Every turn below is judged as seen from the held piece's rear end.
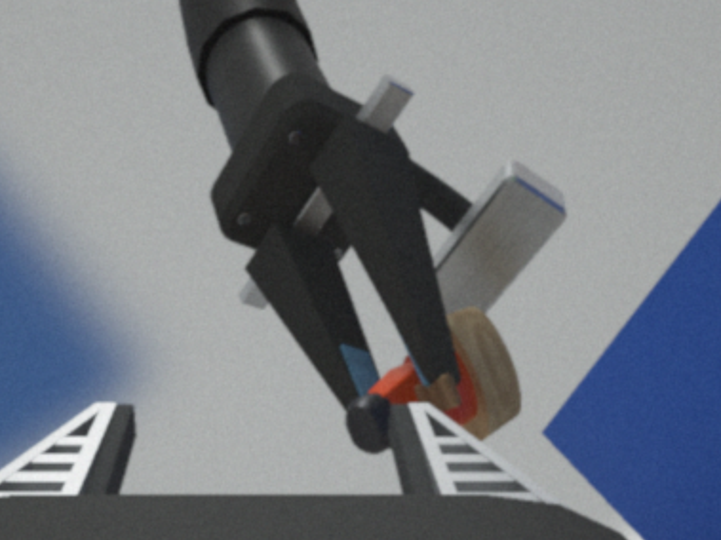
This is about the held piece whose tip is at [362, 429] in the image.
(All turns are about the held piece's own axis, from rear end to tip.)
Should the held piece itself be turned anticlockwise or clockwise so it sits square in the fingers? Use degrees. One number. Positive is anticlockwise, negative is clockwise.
-24
